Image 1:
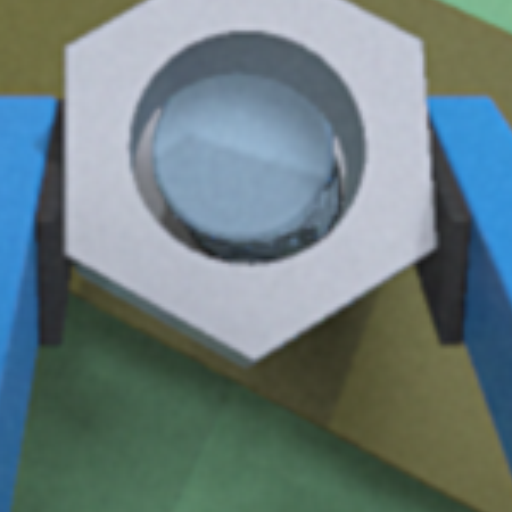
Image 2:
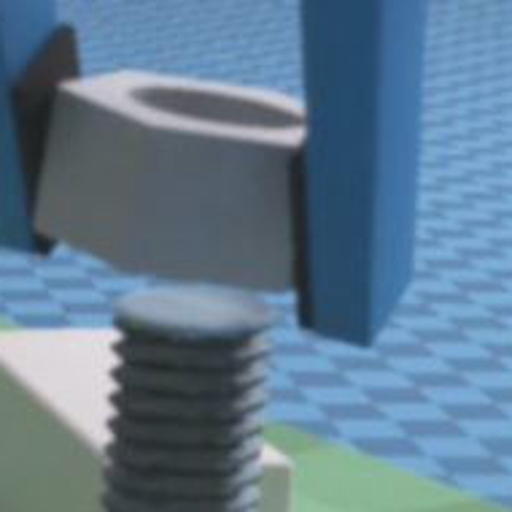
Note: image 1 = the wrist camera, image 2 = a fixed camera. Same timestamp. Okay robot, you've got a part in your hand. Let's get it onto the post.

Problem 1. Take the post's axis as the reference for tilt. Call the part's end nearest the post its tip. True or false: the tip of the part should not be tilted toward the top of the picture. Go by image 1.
False

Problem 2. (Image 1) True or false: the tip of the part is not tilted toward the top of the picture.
True

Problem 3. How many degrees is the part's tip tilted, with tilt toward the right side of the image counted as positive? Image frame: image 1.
-7°

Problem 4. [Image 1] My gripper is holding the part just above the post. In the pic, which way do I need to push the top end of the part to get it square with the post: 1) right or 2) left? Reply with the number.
2

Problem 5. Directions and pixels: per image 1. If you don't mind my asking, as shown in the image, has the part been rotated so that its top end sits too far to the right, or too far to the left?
Its top end sits 7° too far to the right.

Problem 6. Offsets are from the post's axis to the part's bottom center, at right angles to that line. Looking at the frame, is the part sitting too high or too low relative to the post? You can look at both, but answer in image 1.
Too low

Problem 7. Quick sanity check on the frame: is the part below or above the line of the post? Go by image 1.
Below
